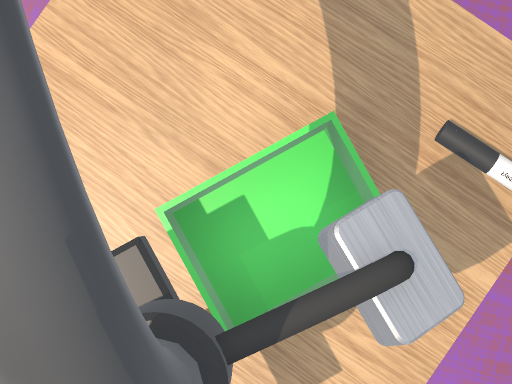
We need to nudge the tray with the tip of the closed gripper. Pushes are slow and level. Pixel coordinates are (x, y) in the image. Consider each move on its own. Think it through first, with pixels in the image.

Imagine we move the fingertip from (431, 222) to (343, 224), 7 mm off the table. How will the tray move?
Center of mass: (280, 228)
Looking along the push, its line passes 2 mm right of the center of mass.
That leaves almost no lever to turn it.
Answer: It slides along with almost no turn.

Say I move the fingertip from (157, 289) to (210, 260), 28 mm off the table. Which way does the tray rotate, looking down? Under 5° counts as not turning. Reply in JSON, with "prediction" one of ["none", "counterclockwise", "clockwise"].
Center of mass: (280, 228)
Looking along the push, its line passes 4 mm left of the center of mass.
That leaves almost no lever to turn it.
Answer: {"prediction": "none"}

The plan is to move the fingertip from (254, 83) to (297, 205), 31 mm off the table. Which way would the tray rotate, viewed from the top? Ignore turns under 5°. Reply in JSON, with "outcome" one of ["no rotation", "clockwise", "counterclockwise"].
Center of mass: (280, 228)
Looking along the push, its line passes 14 mm left of the center of mass.
Pushing on the left turns it clockwise.
Answer: {"outcome": "clockwise"}
